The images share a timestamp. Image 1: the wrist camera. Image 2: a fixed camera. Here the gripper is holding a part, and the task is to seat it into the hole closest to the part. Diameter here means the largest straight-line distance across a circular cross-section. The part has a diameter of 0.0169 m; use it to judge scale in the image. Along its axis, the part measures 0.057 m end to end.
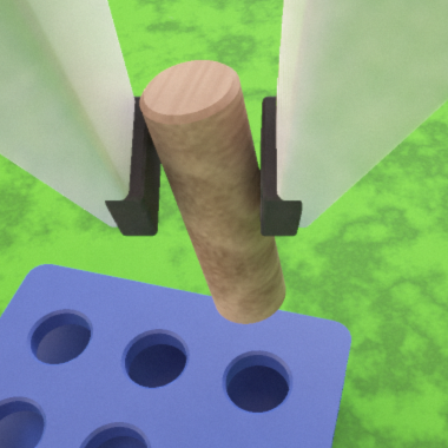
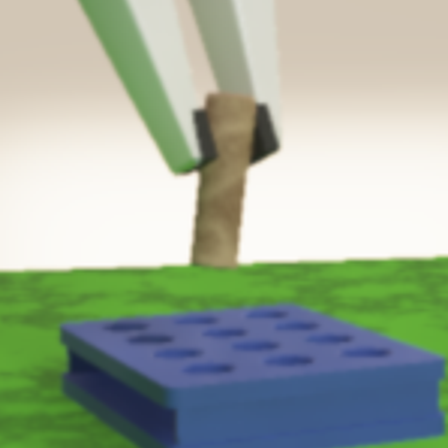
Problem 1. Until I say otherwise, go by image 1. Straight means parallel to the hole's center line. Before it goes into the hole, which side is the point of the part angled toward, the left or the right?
It's angled toward the right.
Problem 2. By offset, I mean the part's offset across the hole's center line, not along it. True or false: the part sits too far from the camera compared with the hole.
True
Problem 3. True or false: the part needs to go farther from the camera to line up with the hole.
False
